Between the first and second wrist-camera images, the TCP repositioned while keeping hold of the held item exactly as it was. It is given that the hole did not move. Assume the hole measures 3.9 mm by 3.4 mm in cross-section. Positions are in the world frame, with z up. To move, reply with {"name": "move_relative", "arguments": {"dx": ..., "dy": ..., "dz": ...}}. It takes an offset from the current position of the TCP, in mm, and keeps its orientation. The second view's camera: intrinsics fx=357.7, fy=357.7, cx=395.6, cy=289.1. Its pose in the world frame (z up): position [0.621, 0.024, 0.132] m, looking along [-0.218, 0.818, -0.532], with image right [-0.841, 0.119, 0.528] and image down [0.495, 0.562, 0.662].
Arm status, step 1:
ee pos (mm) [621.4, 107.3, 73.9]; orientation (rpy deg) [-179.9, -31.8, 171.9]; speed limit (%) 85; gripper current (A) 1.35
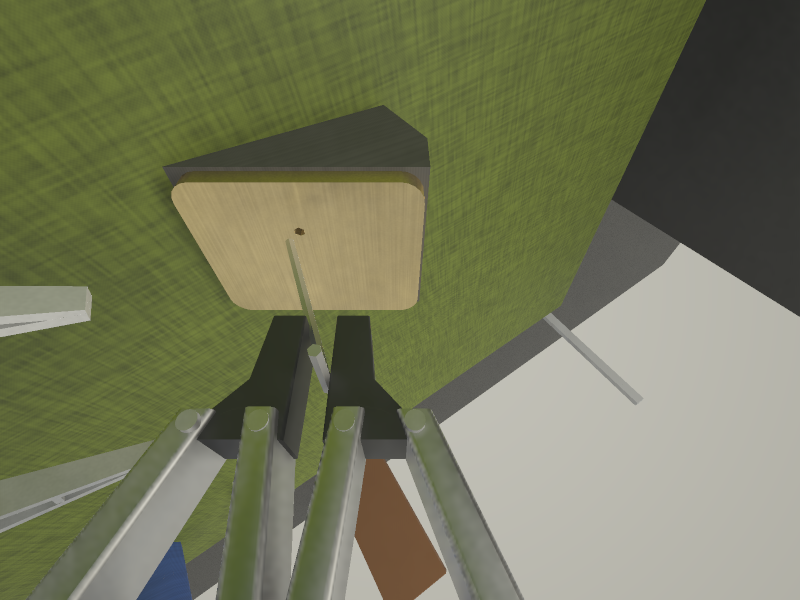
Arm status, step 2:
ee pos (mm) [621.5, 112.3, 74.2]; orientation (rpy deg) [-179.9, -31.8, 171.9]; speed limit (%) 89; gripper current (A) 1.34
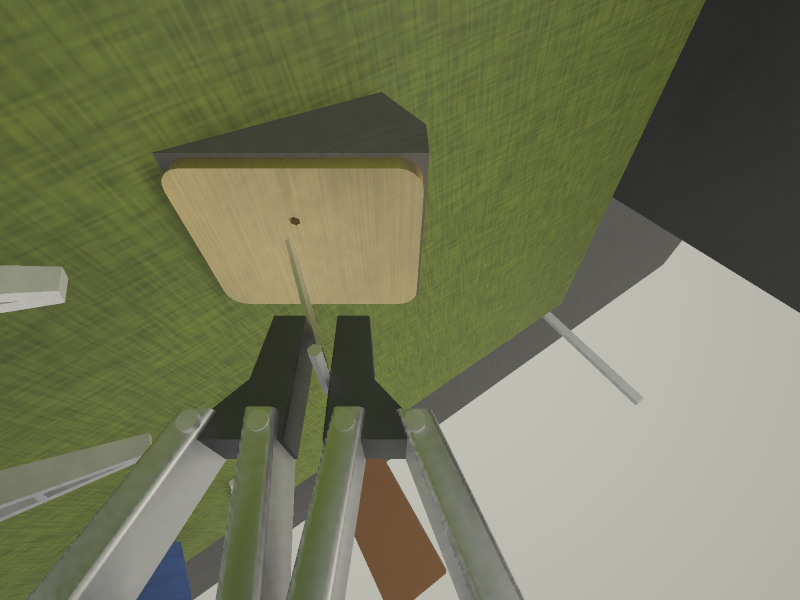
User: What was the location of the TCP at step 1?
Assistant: [621.4, 107.3, 73.9]
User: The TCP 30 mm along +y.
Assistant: {"name": "move_relative", "arguments": {"dx": 0.0, "dy": 30.0, "dz": 0.0}}
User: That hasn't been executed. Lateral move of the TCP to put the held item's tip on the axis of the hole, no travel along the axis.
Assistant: {"name": "move_relative", "arguments": {"dx": 0.0, "dy": -0.3, "dz": 0.0}}
